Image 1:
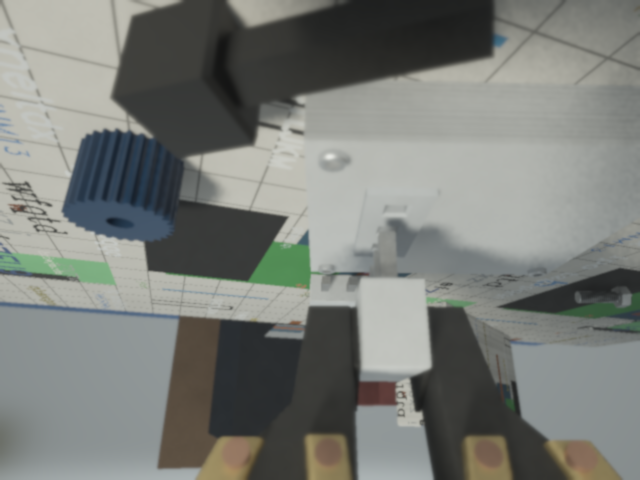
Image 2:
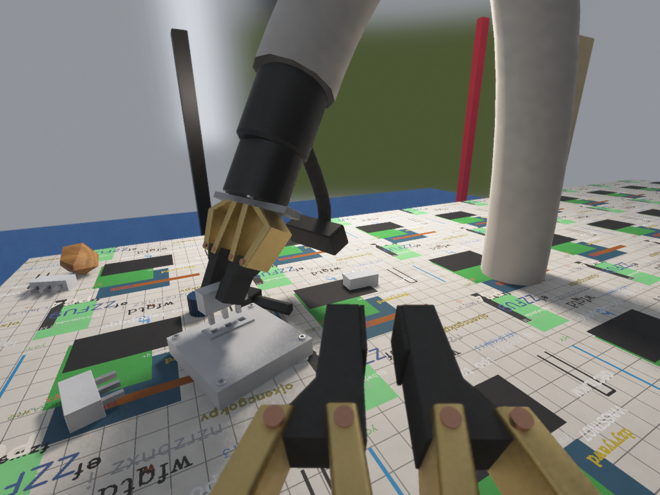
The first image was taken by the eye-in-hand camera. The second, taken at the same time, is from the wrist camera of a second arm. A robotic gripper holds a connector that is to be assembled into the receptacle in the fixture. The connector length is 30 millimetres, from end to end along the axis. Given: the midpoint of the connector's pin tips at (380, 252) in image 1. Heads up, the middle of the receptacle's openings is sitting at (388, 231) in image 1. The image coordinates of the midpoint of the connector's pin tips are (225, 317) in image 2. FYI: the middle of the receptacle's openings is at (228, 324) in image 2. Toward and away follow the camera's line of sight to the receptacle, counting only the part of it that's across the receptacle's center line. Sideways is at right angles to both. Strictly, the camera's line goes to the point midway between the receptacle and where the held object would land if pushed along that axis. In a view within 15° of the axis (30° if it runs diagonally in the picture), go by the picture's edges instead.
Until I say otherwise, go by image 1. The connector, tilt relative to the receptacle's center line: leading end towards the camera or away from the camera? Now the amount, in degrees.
0°
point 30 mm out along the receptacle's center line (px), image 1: (394, 349)
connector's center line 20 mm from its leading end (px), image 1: (383, 331)
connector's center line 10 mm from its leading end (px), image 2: (224, 306)
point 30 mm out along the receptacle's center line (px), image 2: (224, 291)
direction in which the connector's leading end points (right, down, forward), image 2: [0.01, 0.94, 0.33]
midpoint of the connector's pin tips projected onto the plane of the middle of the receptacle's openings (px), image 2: (226, 323)
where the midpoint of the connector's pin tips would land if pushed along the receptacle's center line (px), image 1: (379, 231)
